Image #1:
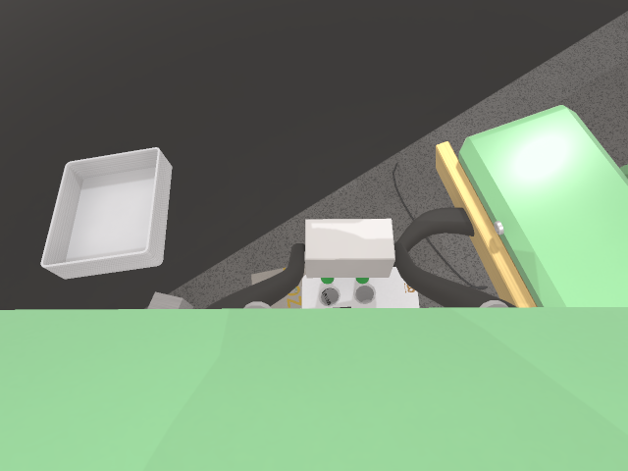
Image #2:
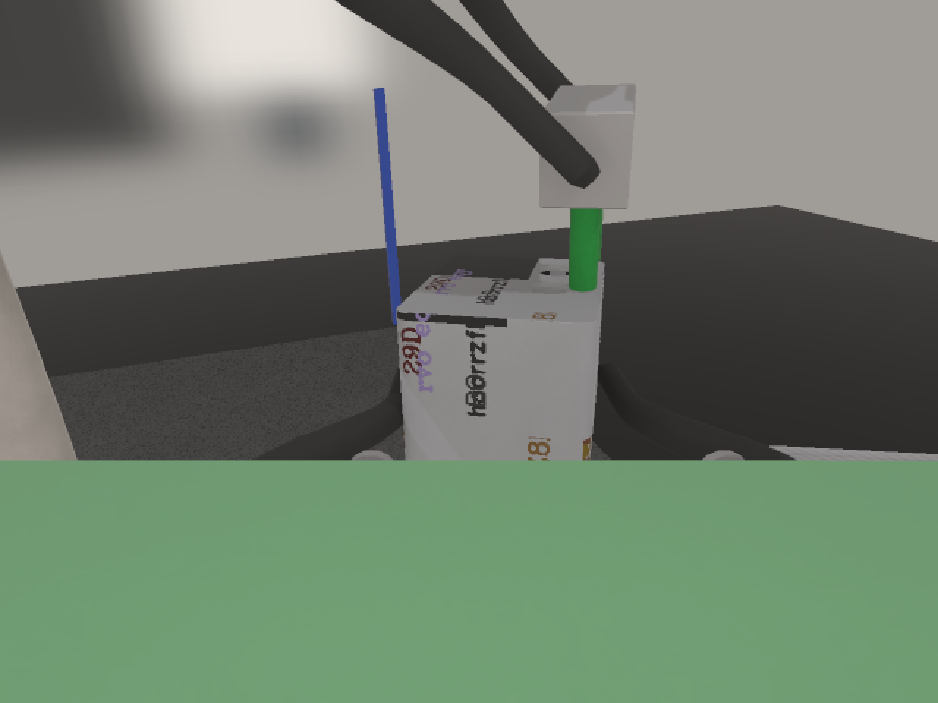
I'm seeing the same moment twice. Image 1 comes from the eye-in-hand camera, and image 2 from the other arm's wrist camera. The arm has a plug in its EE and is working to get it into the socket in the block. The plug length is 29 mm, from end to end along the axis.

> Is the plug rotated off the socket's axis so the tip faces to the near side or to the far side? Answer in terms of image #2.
far side

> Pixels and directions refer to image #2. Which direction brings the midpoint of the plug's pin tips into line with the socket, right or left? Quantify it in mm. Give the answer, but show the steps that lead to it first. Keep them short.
Tip at [585, 271], socket at [553, 279]
Gap along the axis ≈ 1.5 mm
Pushed straight in, it lands at [584, 280]
Its miss has a component of 31.6 px right
Scale that way ≈ 5.61 px/mm
Offset = 31.6 / 5.61 = 5.6 mm
Answer: 5.6 mm left

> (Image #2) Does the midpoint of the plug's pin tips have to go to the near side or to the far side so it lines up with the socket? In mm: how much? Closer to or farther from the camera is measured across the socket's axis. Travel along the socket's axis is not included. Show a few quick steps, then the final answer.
Image #2: tip at [585, 271], socket at [553, 279]
Image #1: tip at [344, 277], socket at [346, 294]
Let g be the gap along the axis, d the offset away from image #2's camera, and s the offset to the right in image #2
s ≈ 5.6 mm
In image #2 it looks 1.4 mm out along the axis: 0.97 g + 0.26 d - 0.01 s = 1.4
In image #1 it looks 1.2 mm across the axis (right is positive): -0.98 d + 0.19 s = 1.2
Solving: g = 1.5 mm, d = -0.1 mm
Answer: 0.1 mm to the far side
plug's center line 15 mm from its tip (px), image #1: [346, 259]
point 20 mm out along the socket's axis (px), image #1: [339, 271]
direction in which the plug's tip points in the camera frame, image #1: [0.02, 0.47, 0.88]
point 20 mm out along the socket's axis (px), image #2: [557, 164]
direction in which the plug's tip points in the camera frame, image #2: [0.05, 0.86, 0.51]
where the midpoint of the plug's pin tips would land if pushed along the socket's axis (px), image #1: [345, 279]
